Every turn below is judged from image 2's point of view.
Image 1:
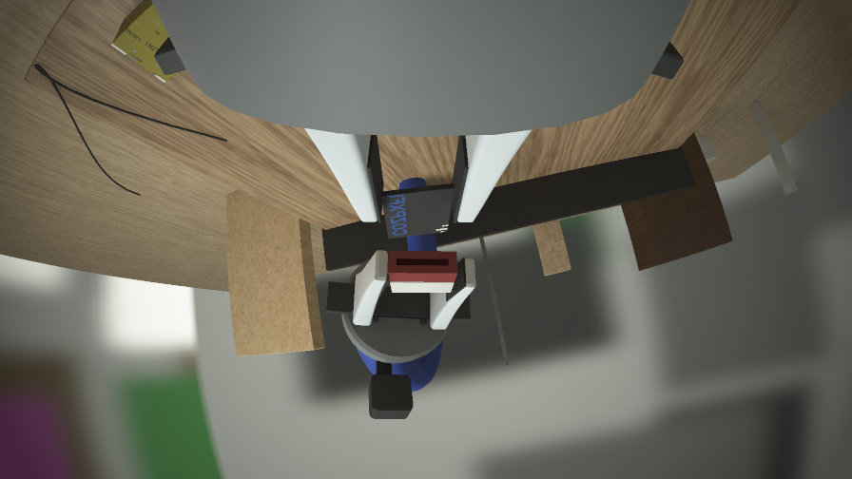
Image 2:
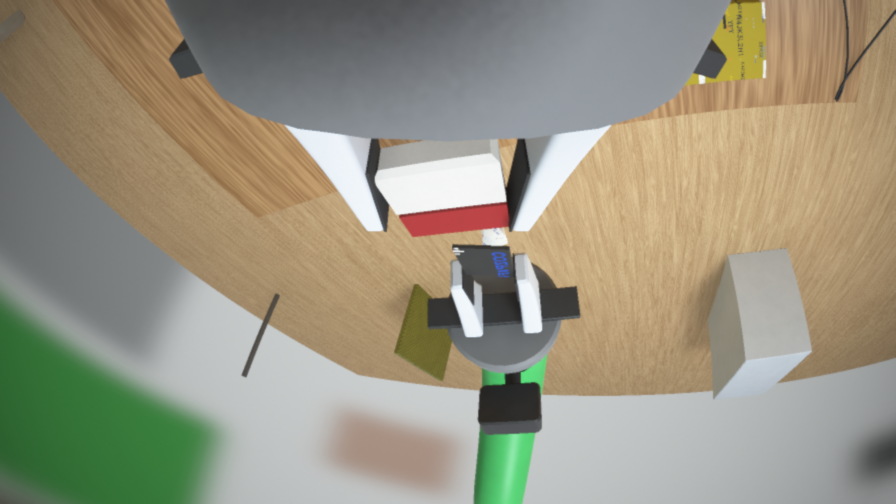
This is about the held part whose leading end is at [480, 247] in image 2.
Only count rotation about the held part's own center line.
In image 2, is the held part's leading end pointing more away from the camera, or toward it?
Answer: toward
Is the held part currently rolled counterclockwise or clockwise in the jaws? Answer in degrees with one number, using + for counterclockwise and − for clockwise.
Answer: -8
